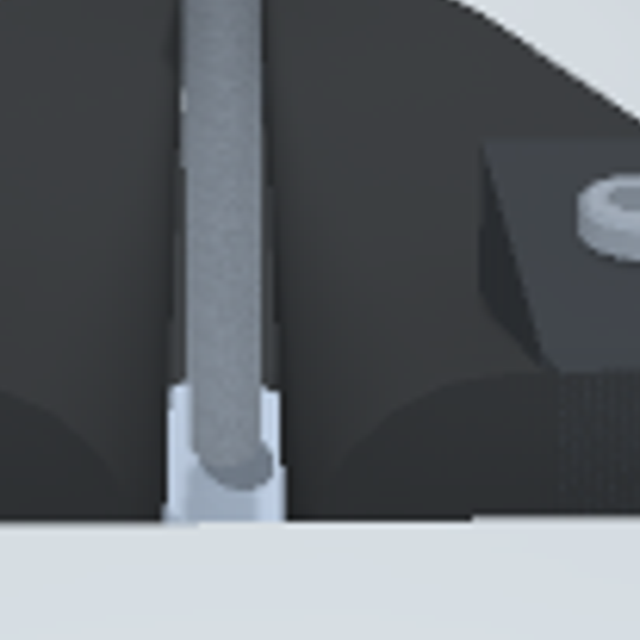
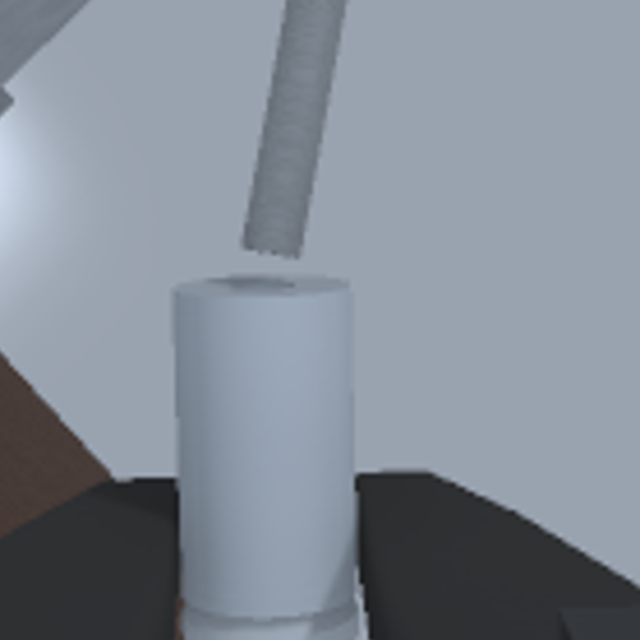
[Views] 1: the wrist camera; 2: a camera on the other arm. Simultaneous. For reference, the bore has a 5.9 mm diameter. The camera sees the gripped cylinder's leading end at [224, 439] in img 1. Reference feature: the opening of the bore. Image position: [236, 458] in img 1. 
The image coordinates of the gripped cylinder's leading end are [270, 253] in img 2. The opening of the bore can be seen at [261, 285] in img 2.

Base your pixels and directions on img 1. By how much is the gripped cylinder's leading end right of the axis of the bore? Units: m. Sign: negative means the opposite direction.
-0.0013
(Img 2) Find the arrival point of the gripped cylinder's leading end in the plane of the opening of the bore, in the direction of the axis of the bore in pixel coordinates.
[271, 283]
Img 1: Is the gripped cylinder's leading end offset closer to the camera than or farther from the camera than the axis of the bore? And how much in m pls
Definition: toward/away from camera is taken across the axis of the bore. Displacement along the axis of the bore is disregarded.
Closer, 0.0012 m
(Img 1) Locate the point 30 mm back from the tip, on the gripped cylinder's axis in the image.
[222, 114]
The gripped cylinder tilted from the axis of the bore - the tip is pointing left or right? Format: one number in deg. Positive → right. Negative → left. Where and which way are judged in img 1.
13.5
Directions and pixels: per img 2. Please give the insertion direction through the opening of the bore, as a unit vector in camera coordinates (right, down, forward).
[0.03, 1.00, 0.08]
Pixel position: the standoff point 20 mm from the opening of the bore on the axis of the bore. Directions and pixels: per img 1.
[303, 262]
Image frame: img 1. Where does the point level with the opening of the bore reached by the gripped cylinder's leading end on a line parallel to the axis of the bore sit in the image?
[216, 463]
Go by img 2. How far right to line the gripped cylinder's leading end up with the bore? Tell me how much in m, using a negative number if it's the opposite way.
-0.0008
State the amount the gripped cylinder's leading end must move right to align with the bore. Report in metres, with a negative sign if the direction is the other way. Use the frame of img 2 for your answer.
-0.0008
